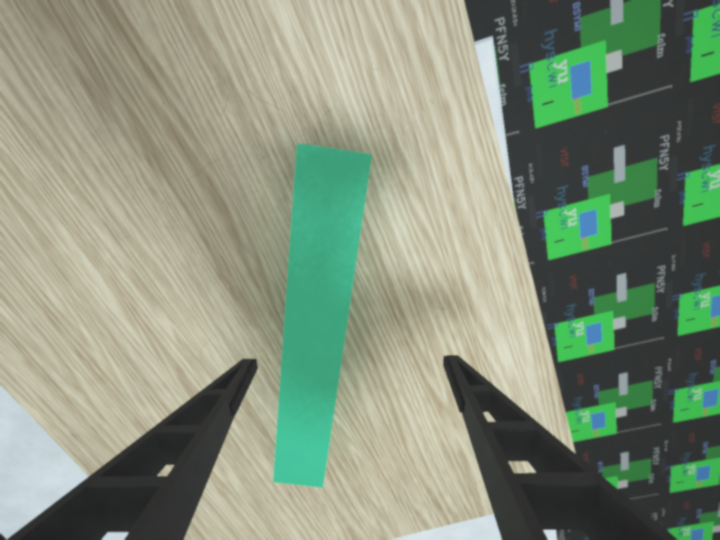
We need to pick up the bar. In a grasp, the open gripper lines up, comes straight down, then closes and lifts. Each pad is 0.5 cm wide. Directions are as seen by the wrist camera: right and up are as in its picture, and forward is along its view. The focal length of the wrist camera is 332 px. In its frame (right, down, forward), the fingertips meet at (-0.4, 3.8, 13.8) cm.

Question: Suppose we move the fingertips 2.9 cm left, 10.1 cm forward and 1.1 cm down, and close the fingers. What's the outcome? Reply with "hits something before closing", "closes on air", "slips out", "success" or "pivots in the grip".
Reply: success

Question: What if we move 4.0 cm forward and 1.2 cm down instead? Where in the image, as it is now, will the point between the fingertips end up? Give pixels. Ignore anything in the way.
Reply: (351, 363)

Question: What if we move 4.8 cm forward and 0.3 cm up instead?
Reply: (352, 332)

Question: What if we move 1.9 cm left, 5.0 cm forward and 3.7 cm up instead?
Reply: (319, 271)

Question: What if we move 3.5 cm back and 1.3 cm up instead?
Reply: (346, 352)
